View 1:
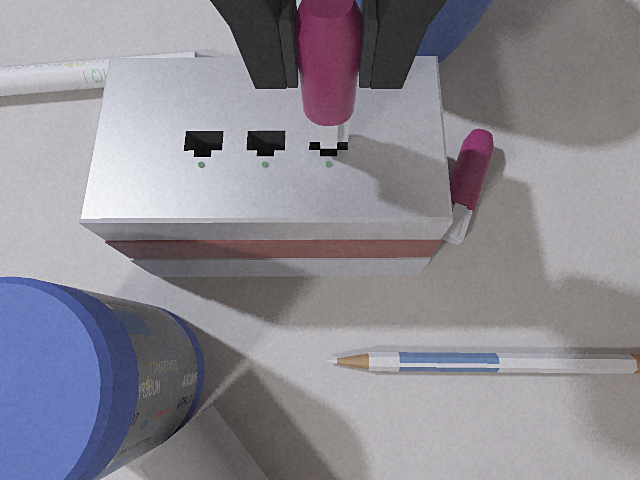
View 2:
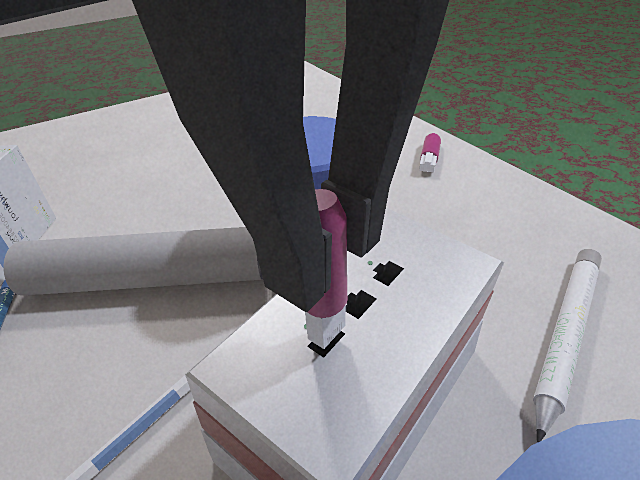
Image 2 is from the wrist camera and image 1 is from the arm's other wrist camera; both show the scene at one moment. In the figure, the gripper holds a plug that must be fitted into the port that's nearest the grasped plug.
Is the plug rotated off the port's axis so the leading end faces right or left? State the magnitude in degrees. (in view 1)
0 degrees

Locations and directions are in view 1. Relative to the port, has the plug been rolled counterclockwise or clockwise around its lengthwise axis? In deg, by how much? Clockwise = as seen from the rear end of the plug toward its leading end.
0 degrees

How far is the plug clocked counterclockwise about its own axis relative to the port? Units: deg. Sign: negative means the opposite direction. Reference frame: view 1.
0

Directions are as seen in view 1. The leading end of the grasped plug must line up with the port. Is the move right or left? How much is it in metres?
left, 0.0001 m

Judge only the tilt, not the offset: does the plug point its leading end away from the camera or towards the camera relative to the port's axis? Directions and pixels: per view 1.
away

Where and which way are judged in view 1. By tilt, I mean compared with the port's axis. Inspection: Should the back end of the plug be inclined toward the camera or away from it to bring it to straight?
The back end should be inclined 4° away from the camera.
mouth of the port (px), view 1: (328, 140)
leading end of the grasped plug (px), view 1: (328, 132)
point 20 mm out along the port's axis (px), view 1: (327, 101)
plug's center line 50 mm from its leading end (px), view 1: (328, 9)
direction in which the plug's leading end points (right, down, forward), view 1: [0.00, 0.24, 0.97]
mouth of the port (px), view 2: (326, 339)
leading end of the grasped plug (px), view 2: (326, 332)
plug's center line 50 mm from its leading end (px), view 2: (319, 207)
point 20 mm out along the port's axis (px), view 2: (328, 301)
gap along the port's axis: 0.0043 m
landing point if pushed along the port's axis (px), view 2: (326, 340)
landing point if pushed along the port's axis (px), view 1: (328, 139)
